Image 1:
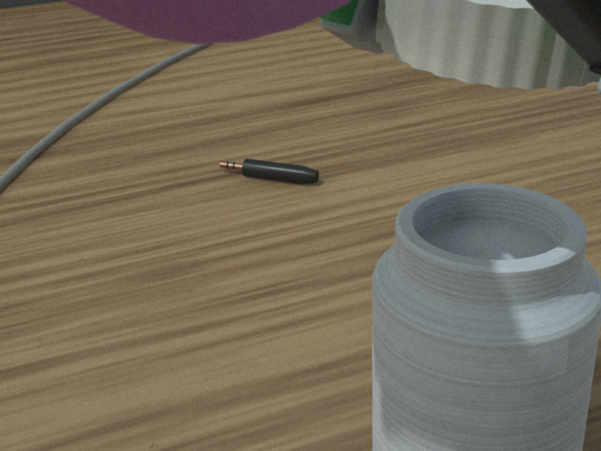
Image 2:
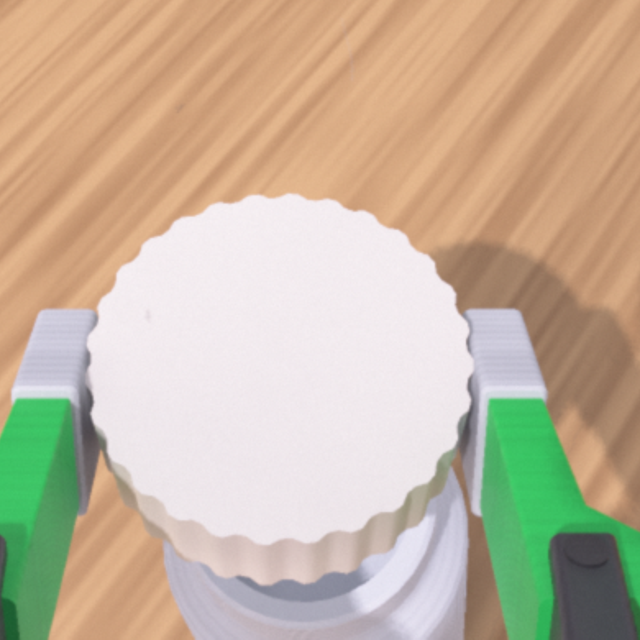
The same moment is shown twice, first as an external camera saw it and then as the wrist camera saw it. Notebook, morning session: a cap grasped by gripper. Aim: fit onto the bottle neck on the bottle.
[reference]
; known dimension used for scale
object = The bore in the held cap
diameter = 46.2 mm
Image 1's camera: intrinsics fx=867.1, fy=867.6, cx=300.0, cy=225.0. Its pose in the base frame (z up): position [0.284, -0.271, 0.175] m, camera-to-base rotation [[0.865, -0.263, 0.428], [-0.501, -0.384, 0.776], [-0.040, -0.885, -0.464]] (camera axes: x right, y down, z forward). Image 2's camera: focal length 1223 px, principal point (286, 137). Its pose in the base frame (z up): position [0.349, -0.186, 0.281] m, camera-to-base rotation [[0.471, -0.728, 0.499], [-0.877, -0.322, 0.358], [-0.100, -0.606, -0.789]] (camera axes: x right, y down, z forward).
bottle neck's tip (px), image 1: (489, 221)
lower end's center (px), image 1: (496, 44)
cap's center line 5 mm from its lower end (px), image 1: (500, 20)
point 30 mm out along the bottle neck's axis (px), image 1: (497, 100)
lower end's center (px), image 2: (279, 402)
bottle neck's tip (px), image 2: (305, 493)
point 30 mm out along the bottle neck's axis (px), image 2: (288, 418)
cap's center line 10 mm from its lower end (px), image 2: (279, 369)
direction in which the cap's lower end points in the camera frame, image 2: [0.00, 0.61, 0.79]
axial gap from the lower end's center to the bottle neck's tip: 43.5 mm
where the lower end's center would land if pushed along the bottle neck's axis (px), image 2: (306, 514)
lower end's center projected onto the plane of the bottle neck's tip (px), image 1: (484, 228)
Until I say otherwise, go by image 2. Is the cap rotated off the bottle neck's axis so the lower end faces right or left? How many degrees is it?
6° left
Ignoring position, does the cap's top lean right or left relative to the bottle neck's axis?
right
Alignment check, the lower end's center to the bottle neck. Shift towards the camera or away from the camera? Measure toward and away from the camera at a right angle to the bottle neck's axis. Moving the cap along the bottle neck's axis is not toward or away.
away
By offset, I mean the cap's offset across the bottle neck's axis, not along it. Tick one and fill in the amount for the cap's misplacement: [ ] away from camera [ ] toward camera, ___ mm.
Toward camera, 3.7 mm
